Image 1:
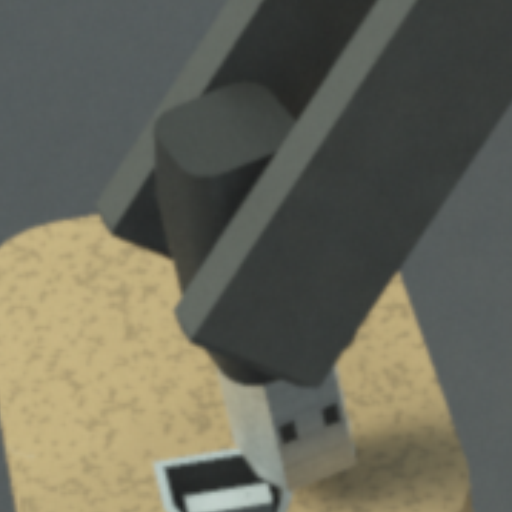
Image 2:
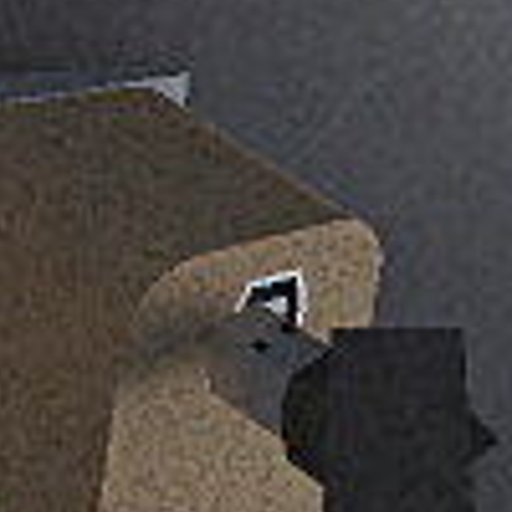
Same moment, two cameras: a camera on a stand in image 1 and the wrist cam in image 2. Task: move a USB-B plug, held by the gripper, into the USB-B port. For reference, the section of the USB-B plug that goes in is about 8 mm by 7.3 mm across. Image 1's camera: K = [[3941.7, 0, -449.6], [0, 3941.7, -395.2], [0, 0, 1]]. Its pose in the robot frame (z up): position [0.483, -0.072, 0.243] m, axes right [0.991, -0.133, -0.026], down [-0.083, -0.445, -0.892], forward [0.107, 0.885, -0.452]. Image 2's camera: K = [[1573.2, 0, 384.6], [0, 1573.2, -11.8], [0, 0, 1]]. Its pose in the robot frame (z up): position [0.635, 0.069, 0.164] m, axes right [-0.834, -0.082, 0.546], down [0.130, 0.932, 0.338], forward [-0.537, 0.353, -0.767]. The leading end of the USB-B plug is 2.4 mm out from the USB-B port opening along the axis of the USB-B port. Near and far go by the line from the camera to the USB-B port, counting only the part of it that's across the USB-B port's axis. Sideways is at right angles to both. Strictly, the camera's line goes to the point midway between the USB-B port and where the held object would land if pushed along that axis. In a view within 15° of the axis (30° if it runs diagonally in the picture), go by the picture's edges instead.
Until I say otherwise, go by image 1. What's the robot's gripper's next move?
Swing the USB-B plug's back end 4.5 degrees right, pivoting on its tip. Turn it 14.0 degrees clockwise, as seen from its back end. Move the USB-B plug 6.0 mm left and 0.6 mm closer to the camera. Then slide it straight in.
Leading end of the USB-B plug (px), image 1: (302, 453)
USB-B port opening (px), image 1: (227, 491)
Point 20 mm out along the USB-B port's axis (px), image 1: (197, 283)
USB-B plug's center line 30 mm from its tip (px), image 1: (228, 141)
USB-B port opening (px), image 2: (267, 315)
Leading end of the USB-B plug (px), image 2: (236, 340)
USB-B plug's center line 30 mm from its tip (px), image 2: (463, 493)
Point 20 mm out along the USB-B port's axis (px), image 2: (398, 413)
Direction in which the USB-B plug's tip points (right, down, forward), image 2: [-0.73, -0.31, 0.61]
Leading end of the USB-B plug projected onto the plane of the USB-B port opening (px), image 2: (221, 329)
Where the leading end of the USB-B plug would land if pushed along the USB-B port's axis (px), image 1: (305, 478)
